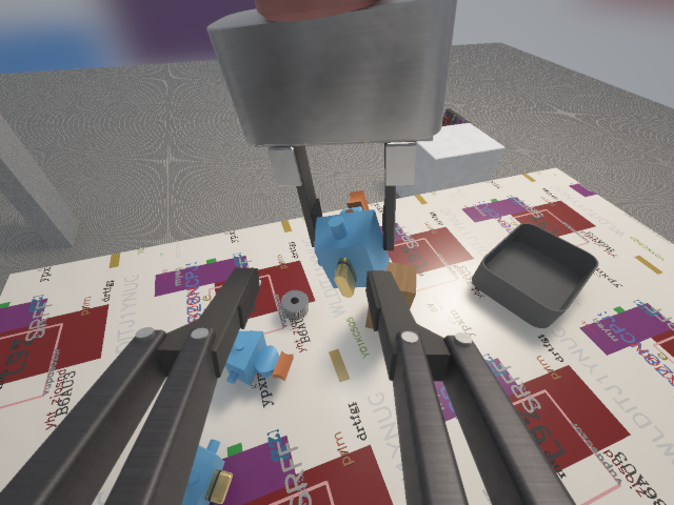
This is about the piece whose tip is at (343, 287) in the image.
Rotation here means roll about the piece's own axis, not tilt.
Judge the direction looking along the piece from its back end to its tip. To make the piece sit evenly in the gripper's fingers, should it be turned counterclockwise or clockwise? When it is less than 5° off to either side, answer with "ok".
Counterclockwise
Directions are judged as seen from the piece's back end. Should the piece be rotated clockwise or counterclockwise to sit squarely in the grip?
Counterclockwise
